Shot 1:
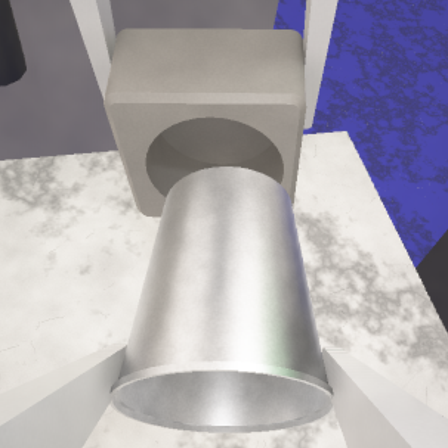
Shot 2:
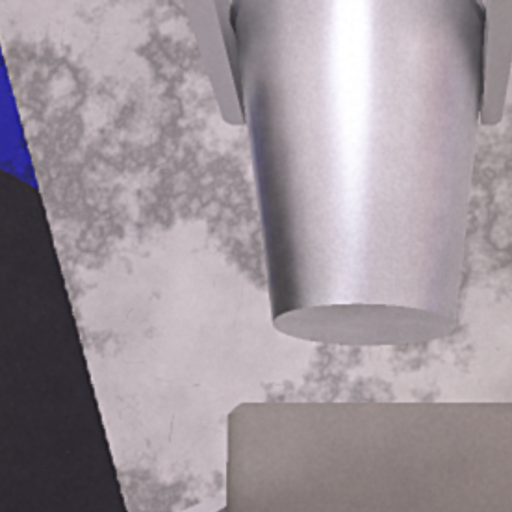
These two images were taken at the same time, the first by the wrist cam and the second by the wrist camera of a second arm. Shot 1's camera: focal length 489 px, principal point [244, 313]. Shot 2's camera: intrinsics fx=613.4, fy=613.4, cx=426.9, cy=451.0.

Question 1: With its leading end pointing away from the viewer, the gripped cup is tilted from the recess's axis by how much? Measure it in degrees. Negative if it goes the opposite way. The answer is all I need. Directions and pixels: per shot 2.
1
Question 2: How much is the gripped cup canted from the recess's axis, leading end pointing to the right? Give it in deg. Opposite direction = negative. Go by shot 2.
1
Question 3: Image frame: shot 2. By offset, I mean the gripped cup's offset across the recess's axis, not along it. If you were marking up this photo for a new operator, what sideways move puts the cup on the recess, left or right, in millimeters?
Right, 6.4 mm
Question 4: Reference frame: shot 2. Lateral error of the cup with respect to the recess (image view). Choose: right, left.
Left
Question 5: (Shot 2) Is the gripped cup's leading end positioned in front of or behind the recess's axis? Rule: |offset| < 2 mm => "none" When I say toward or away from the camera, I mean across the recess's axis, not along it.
In front
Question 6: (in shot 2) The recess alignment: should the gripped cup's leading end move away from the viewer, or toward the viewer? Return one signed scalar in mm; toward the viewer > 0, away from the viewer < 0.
-3.6
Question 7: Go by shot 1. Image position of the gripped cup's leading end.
[228, 211]
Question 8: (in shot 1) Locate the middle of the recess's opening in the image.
[215, 172]
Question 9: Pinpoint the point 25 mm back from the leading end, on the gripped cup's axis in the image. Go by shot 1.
[227, 272]
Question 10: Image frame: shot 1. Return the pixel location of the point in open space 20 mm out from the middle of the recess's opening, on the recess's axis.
[212, 214]
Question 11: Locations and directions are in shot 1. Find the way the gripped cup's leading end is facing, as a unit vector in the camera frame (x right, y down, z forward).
[0.01, -0.89, 0.45]
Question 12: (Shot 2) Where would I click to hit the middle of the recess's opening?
[390, 417]
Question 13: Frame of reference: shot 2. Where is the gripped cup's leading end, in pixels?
[365, 327]
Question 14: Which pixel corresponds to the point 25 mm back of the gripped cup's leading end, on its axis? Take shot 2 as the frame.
[364, 227]
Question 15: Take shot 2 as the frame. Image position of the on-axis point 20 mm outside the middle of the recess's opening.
[390, 338]
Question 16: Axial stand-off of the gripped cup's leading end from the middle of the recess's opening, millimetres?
21.8 mm
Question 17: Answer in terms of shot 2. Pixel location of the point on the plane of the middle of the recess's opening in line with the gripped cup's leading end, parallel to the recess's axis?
[364, 415]
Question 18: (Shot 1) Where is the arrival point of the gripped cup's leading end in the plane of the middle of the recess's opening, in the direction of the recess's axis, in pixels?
[230, 164]
